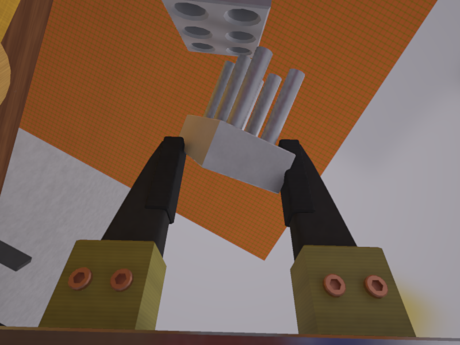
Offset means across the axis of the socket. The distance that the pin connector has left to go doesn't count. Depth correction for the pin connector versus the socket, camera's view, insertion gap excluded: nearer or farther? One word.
nearer

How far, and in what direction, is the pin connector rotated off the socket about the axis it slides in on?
23.1 degrees clockwise

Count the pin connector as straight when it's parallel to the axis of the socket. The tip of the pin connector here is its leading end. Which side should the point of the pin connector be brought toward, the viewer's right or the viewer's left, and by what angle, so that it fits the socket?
The viewer's left, 16.6°

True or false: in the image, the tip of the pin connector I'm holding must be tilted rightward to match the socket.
False

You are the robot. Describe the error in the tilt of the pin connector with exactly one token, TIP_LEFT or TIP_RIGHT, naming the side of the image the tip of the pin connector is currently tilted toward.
TIP_RIGHT

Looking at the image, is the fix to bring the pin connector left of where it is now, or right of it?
The fix is to bring it left.

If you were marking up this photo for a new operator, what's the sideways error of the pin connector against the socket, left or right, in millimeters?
Right, 13.4 mm

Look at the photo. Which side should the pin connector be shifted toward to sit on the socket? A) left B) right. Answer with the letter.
A

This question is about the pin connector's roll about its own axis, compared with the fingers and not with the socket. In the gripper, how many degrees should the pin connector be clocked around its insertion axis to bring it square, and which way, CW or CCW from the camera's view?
23.9° CCW

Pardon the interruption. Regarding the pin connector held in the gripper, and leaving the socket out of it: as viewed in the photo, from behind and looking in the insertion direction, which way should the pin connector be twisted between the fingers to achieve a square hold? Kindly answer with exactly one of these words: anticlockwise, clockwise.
anticlockwise

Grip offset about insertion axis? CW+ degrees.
+23.9°

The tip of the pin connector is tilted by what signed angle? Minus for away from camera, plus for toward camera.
-3.4°

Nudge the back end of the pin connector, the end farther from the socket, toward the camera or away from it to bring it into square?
Away from it
